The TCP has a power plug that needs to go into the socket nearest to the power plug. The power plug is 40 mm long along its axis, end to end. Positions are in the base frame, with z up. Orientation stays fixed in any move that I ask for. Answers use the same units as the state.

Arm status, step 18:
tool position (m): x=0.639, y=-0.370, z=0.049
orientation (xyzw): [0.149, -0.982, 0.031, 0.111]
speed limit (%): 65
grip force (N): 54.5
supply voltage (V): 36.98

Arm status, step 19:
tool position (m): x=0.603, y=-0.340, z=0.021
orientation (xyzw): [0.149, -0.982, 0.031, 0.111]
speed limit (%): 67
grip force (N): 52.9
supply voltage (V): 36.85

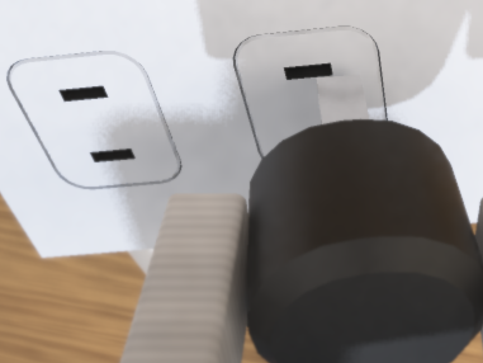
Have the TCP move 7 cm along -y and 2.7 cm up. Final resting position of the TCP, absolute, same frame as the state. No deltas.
x=0.603, y=-0.410, z=0.048
